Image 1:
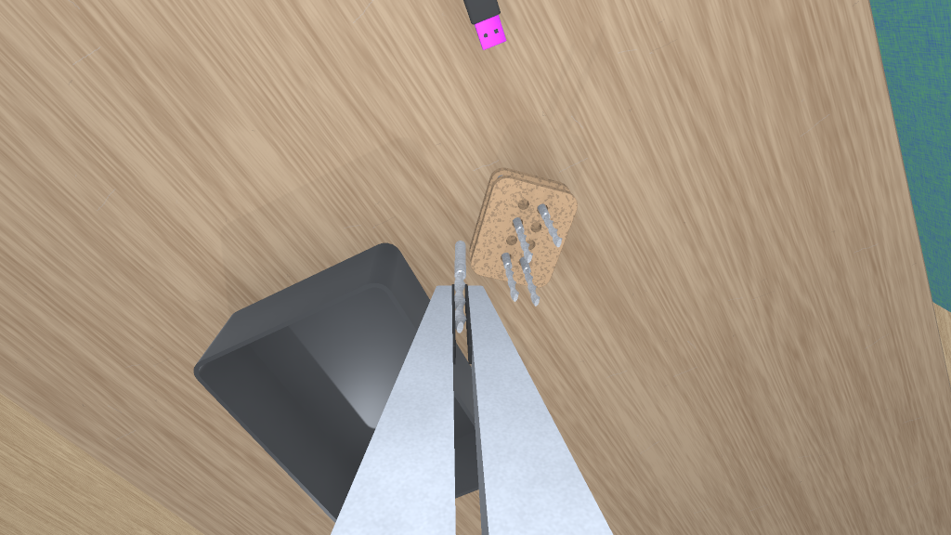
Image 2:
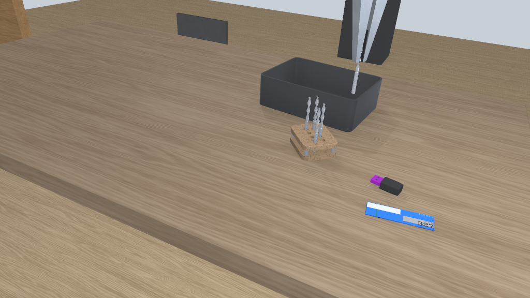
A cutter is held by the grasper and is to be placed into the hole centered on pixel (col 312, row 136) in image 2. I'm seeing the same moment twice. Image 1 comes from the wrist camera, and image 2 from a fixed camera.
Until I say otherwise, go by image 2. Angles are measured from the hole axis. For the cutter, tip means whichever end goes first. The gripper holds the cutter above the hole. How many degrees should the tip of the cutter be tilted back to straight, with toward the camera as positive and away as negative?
-2°
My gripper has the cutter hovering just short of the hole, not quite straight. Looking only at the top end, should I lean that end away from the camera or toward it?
Toward the camera.
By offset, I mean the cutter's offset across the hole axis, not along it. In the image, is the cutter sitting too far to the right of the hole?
Yes
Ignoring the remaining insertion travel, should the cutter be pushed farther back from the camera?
No.
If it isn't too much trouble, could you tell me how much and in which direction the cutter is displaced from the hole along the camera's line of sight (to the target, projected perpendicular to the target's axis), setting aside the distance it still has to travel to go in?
16.7 mm away from the camera
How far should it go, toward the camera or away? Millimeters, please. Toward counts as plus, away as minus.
+16.7 mm
